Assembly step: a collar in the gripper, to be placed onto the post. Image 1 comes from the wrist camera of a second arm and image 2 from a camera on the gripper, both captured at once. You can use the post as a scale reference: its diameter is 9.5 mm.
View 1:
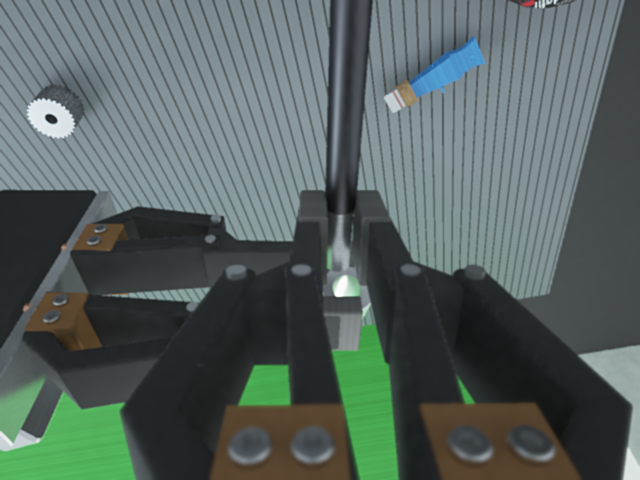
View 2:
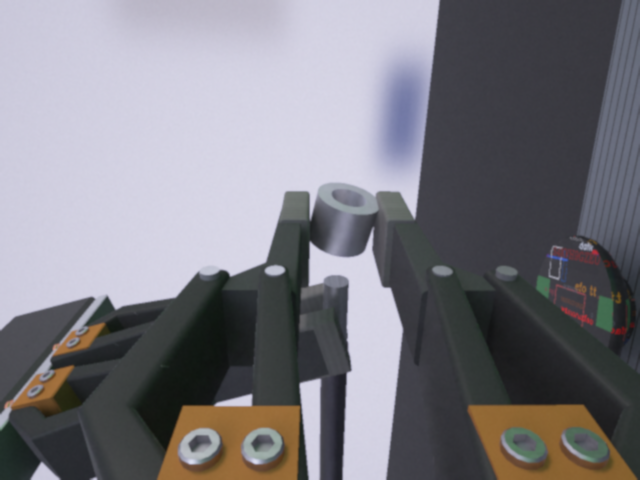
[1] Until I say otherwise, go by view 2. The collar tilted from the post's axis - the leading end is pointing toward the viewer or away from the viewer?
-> Away
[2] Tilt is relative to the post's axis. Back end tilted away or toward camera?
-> toward
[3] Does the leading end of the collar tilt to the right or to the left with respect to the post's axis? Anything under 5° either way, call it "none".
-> Left
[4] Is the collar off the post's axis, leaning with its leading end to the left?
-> Yes
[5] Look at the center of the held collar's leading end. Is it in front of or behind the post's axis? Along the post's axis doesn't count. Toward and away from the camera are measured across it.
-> Behind
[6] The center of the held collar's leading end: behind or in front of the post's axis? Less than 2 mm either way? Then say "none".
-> Behind
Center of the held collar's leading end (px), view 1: [347, 288]
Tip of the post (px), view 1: [337, 263]
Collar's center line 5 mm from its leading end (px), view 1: [345, 294]
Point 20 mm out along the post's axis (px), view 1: [335, 297]
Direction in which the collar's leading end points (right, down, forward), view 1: [0.15, -0.59, -0.79]
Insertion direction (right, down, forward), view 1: [0.01, -0.75, -0.66]
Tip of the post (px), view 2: [336, 280]
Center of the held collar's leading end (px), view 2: [336, 239]
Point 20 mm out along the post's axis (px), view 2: [337, 231]
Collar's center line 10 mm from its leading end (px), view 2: [343, 216]
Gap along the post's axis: 14.6 mm
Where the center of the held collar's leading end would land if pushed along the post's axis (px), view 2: [335, 274]
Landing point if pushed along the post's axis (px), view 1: [349, 263]
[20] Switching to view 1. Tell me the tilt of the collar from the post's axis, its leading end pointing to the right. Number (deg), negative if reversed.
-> 9.0
